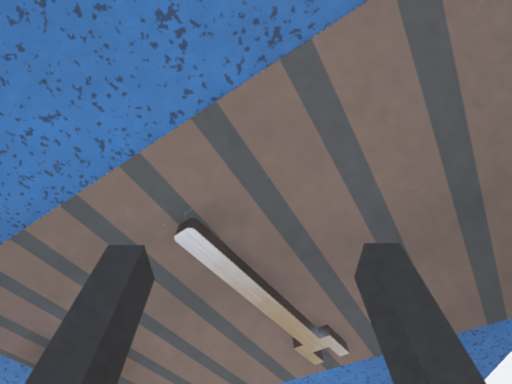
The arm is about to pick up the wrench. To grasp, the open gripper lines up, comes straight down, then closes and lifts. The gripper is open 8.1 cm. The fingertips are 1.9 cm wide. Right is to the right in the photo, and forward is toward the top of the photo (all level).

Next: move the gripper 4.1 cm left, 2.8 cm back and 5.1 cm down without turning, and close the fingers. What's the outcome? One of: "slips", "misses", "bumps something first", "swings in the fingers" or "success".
swings in the fingers

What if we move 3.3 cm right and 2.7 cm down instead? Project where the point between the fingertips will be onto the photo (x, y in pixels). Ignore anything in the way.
(325, 216)

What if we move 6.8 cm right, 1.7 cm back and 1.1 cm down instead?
(402, 265)

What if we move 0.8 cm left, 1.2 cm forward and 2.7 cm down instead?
(237, 194)

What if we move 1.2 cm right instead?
(284, 259)

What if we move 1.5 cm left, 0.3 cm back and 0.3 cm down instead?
(216, 258)

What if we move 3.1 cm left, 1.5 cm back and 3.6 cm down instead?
(194, 228)
